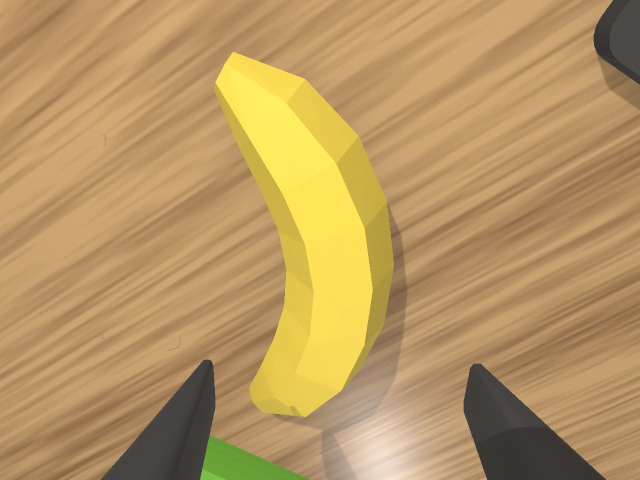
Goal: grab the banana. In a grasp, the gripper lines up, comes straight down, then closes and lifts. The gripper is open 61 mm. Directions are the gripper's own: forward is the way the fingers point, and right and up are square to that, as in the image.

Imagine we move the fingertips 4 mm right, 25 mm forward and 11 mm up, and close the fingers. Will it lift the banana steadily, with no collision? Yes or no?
No

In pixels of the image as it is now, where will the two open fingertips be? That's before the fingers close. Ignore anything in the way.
(242, 290) and (461, 294)

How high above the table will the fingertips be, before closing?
32 mm
